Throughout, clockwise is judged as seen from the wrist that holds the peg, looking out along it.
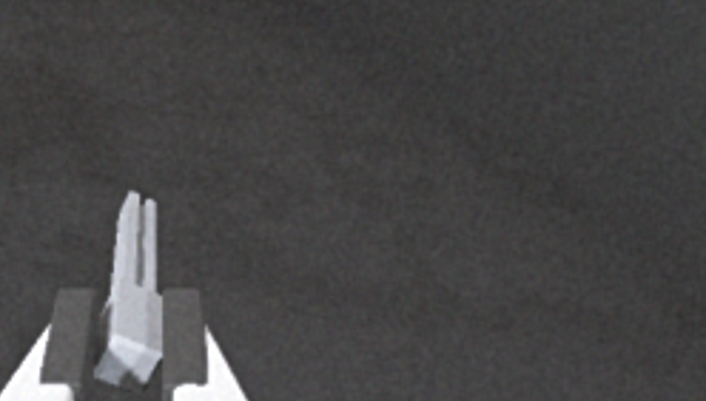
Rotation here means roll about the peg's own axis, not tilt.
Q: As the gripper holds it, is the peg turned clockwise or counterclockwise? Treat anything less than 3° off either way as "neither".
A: clockwise
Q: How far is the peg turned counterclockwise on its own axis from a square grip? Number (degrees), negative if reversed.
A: -25
